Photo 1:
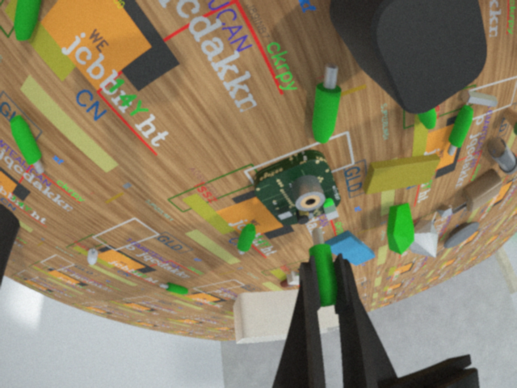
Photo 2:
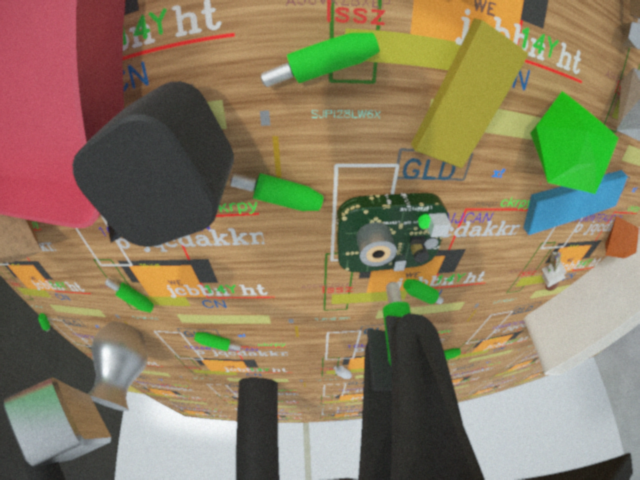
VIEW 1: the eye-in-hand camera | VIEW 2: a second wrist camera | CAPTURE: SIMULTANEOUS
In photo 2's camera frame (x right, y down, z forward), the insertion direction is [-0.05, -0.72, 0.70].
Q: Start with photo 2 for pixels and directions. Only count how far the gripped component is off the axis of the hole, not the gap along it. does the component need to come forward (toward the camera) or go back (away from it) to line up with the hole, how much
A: forward, 2.3 mm
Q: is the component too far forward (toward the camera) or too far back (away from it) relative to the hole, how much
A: too far back, 2.3 mm
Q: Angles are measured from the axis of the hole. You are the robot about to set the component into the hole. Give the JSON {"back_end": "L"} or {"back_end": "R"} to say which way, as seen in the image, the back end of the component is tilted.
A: {"back_end": "L"}
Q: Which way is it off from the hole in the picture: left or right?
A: Right
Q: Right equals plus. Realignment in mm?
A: -2.6 mm
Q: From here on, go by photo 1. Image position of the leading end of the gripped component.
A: (316, 229)
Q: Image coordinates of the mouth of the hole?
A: (310, 201)
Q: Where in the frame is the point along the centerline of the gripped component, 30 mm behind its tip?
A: (325, 285)
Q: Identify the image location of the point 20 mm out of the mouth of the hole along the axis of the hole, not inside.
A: (319, 233)
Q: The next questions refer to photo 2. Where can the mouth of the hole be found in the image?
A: (378, 254)
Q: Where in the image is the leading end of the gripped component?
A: (392, 284)
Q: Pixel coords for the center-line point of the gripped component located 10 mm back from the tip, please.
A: (395, 305)
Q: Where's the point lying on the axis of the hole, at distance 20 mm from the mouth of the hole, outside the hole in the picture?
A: (387, 291)
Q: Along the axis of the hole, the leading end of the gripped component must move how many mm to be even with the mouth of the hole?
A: 15.7 mm
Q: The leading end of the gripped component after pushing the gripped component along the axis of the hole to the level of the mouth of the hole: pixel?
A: (384, 255)
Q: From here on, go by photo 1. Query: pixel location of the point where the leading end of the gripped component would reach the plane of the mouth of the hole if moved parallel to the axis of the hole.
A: (309, 205)
